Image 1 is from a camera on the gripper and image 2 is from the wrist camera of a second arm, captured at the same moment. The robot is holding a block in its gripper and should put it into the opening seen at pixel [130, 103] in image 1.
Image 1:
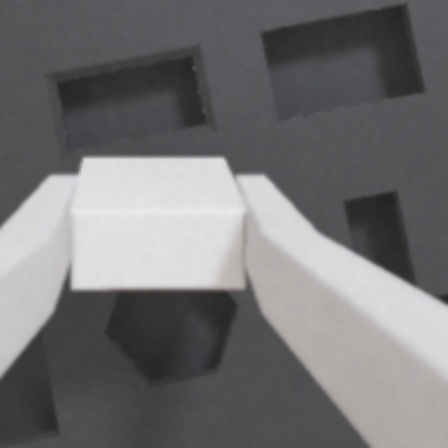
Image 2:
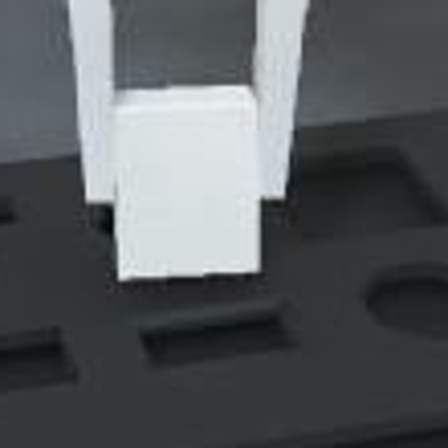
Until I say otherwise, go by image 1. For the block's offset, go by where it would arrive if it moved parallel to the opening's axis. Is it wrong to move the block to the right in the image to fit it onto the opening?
Yes

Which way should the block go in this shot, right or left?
It should go left.

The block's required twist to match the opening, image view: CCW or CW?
CCW

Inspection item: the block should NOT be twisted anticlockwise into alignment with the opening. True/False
False

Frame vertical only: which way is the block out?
Toward the bottom

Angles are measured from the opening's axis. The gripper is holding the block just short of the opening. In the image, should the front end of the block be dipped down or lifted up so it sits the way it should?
down
